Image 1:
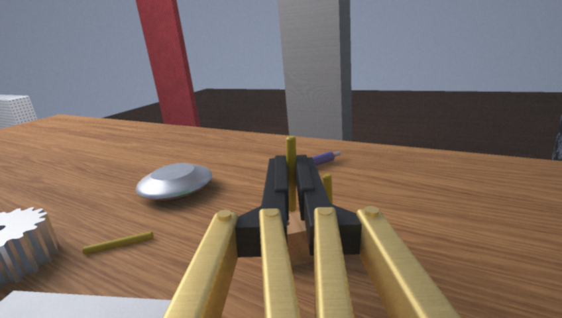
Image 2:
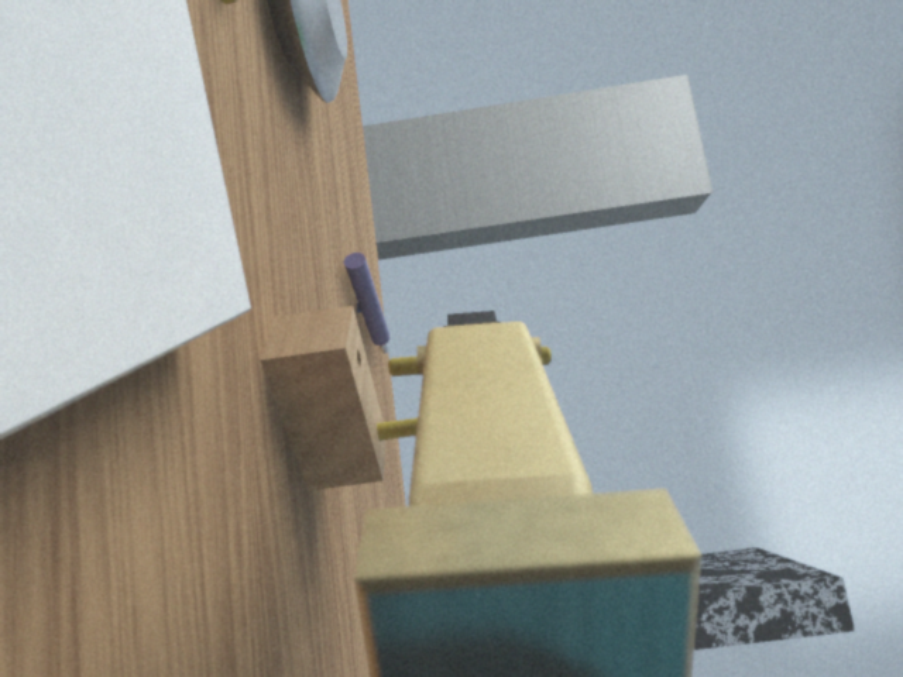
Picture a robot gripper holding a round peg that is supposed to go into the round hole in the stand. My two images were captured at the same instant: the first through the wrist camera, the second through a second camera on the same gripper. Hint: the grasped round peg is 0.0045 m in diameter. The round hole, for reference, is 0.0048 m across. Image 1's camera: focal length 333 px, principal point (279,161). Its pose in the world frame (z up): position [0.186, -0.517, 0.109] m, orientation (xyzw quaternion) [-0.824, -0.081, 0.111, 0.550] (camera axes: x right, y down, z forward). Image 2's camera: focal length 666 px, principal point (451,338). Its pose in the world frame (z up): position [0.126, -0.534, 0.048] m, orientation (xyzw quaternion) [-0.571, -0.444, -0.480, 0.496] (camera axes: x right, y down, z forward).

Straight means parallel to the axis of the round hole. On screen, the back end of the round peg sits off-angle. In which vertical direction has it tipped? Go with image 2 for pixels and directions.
Down
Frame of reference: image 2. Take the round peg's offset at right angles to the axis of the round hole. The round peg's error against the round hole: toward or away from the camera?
Away
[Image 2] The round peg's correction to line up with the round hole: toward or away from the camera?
Toward
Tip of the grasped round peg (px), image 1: (291,210)
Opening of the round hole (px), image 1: (285,223)
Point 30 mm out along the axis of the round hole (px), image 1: (279,168)
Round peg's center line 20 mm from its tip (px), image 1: (291,173)
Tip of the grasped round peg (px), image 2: (389,367)
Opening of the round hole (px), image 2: (359,358)
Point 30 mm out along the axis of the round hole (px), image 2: (486,340)
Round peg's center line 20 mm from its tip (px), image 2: (473,361)
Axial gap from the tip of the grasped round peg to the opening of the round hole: 6.3 mm
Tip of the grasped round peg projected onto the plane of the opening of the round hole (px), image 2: (363,371)
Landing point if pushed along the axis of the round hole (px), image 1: (292,221)
